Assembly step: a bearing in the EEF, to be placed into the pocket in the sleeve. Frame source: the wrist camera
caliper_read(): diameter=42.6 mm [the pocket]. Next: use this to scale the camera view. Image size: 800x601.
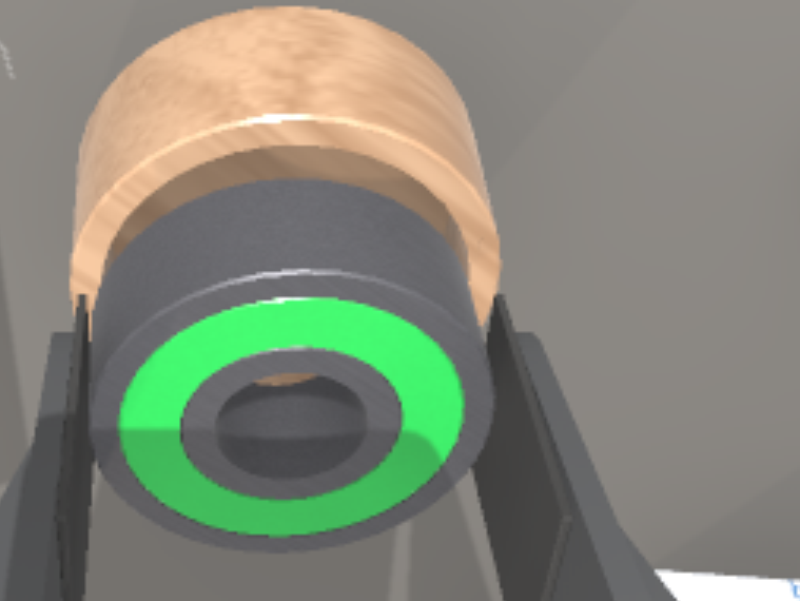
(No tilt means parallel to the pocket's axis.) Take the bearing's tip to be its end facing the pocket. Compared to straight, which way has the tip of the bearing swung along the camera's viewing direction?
Away from the camera
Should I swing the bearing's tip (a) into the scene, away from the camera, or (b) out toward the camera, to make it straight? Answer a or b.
b
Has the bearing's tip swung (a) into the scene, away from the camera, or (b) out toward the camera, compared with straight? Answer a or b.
a
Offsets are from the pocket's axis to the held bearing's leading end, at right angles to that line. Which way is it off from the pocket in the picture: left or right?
Left
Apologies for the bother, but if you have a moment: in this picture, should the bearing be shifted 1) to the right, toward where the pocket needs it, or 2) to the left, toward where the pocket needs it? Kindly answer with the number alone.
1
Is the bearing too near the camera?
Yes
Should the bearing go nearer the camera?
No
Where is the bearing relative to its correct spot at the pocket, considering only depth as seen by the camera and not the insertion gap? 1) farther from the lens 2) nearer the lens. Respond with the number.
2
